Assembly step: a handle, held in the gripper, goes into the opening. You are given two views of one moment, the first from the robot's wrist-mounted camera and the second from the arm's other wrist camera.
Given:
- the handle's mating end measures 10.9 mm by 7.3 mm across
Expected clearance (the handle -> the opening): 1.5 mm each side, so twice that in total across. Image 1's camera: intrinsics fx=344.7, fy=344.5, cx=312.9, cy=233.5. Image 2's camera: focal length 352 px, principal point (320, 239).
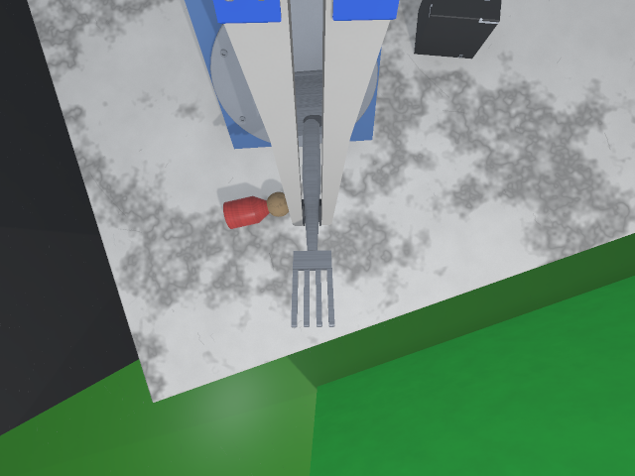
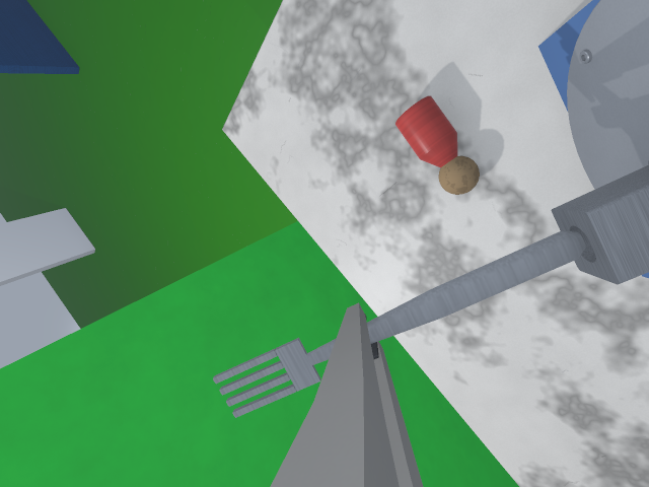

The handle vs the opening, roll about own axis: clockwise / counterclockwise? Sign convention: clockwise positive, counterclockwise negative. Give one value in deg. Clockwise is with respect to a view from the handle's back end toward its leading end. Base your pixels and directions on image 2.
+3
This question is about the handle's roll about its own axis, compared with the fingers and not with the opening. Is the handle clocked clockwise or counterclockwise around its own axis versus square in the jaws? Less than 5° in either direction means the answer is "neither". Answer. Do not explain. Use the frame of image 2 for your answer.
neither
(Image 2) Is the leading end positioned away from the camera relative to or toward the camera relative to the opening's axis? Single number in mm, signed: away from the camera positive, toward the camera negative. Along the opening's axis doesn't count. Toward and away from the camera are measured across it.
-0.7
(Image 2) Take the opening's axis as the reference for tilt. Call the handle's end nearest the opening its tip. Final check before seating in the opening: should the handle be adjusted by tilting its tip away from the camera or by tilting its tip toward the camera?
It should be adjusted by tilting its tip 3° toward the camera.
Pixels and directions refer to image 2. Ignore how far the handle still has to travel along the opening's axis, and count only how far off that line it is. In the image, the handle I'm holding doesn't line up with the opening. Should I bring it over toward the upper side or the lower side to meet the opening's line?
lower
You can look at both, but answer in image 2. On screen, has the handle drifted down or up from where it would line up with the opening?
Up
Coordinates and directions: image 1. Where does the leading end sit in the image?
(311, 121)
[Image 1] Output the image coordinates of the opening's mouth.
(313, 121)
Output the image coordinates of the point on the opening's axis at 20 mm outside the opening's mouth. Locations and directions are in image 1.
(314, 141)
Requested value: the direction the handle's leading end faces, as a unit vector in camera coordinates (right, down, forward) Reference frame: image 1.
[-0.01, -0.81, 0.59]
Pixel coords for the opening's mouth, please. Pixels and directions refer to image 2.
(582, 244)
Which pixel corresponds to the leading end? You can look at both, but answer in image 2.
(579, 240)
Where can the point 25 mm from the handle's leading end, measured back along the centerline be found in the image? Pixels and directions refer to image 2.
(509, 271)
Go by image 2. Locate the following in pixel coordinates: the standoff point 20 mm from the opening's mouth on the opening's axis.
(524, 269)
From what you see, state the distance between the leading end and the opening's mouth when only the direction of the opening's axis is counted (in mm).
0.3
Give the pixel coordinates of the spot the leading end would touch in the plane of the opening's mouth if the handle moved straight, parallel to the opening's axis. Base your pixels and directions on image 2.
(580, 239)
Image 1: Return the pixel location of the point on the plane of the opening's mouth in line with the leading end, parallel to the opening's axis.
(311, 121)
